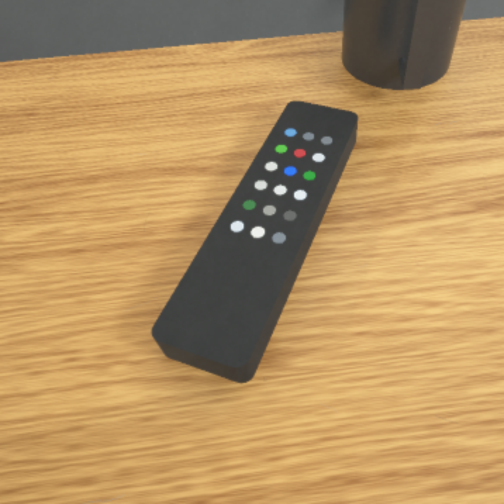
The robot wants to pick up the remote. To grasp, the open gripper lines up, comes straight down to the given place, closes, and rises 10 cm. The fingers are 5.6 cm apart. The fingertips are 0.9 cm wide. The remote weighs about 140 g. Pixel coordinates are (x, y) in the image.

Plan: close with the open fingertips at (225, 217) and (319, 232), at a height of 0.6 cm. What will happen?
It's held firmly, and lifts cleanly.
